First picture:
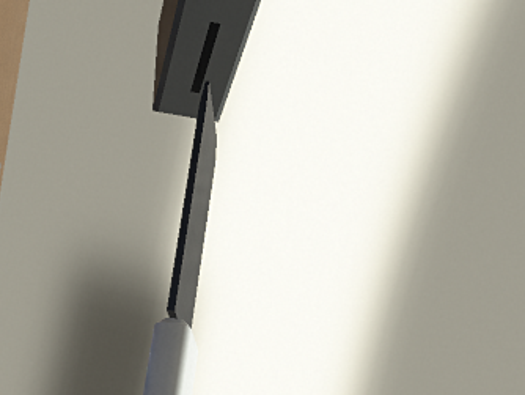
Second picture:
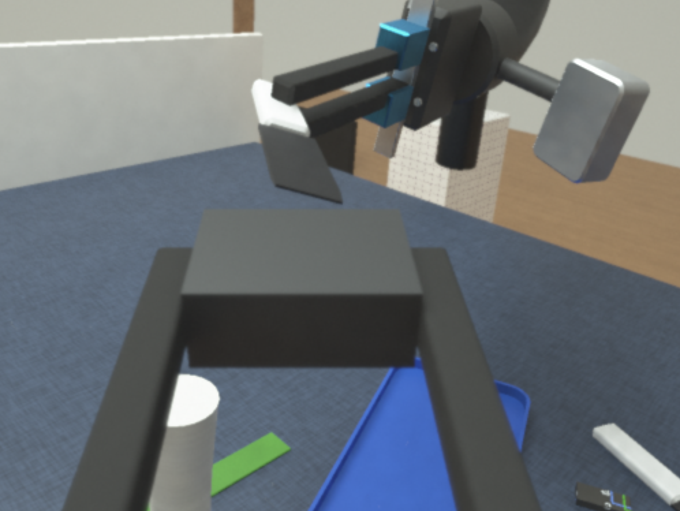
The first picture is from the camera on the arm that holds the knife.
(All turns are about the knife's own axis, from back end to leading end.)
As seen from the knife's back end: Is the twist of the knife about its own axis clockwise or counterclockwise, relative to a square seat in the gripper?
counterclockwise
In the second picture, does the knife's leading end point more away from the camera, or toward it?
toward
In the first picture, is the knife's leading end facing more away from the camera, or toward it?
away
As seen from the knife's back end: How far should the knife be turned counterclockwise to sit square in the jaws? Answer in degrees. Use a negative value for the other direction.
-10
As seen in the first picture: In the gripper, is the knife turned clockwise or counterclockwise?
counterclockwise
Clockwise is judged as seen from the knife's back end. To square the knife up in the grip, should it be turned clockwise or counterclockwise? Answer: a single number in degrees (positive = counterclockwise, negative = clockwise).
-10
